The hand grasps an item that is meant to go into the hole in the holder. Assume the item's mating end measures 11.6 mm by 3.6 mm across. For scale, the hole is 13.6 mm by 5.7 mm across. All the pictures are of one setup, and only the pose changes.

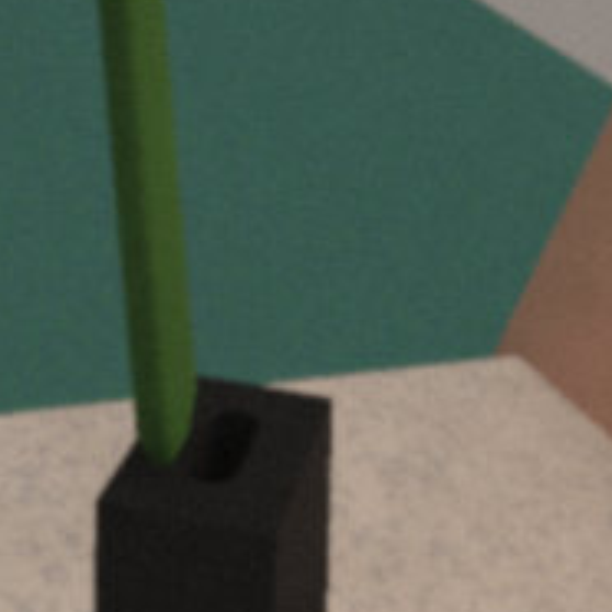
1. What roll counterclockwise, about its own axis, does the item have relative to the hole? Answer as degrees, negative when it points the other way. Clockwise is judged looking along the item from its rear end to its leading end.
0

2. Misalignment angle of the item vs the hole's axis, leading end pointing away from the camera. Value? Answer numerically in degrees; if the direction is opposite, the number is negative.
1

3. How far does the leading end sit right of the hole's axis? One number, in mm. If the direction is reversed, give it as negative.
-5.3

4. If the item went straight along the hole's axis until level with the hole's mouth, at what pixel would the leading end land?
(170, 449)

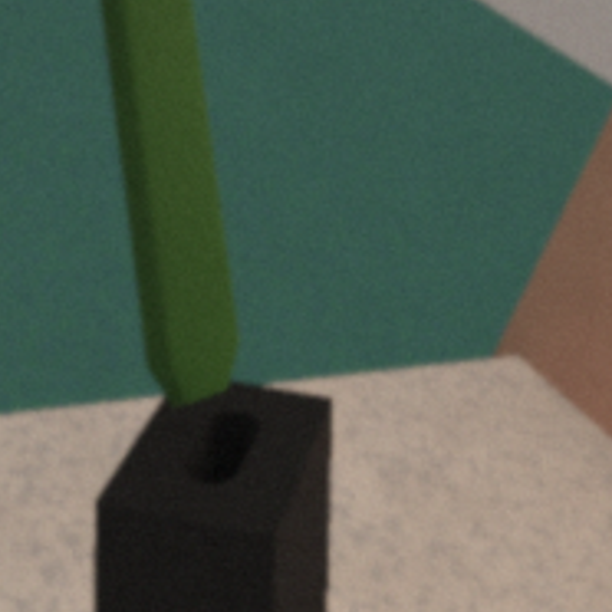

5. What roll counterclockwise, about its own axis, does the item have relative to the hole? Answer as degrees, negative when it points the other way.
-30

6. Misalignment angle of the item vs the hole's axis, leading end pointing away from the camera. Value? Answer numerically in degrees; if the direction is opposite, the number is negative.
-15

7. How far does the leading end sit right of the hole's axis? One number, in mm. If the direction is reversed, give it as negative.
-2.4

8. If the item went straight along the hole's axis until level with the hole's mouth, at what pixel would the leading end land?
(199, 448)

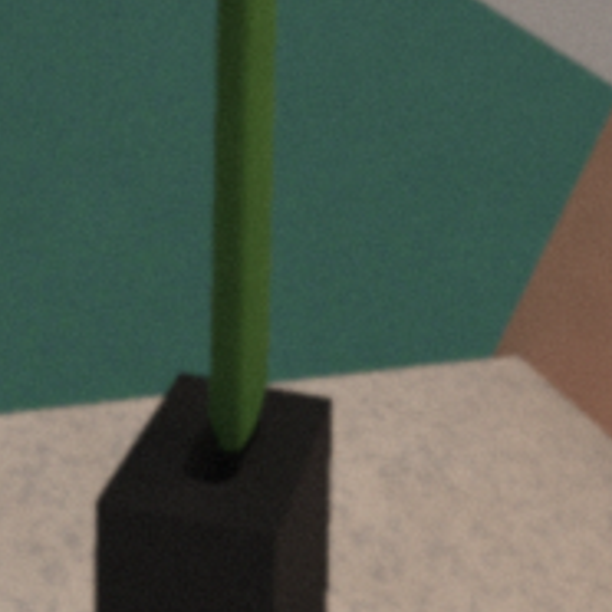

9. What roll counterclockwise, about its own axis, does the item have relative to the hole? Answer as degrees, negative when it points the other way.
-3

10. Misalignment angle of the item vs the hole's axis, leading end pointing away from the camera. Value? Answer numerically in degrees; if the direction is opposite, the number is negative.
0

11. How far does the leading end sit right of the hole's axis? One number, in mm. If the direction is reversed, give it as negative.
1.6

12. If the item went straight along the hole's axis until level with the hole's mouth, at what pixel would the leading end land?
(238, 438)
